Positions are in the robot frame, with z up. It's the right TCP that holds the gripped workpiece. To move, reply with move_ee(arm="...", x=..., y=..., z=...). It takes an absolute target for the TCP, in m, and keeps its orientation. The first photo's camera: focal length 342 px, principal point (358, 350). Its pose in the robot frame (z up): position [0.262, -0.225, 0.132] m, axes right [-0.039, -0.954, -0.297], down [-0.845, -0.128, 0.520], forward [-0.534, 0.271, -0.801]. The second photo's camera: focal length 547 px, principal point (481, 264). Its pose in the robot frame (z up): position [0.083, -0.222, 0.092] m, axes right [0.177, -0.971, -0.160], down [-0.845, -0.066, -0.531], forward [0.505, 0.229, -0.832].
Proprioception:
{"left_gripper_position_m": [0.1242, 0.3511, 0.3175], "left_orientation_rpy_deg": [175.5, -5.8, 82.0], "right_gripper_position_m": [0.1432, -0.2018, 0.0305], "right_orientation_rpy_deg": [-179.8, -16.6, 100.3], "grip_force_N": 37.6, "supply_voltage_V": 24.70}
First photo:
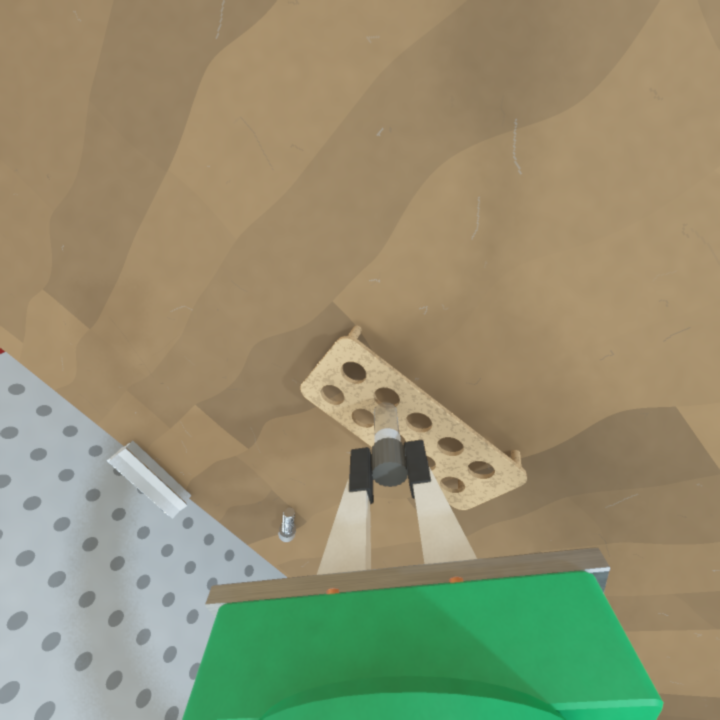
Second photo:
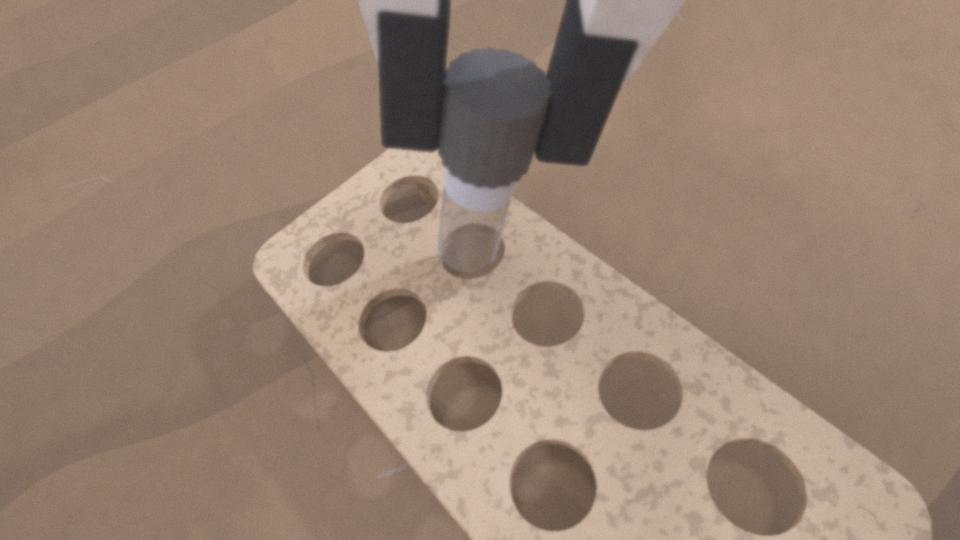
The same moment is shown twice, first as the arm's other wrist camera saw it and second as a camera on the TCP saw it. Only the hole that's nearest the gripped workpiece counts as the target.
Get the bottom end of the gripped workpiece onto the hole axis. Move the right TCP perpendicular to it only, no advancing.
move_ee(arm="right", x=0.1467, y=-0.2011, z=0.0305)
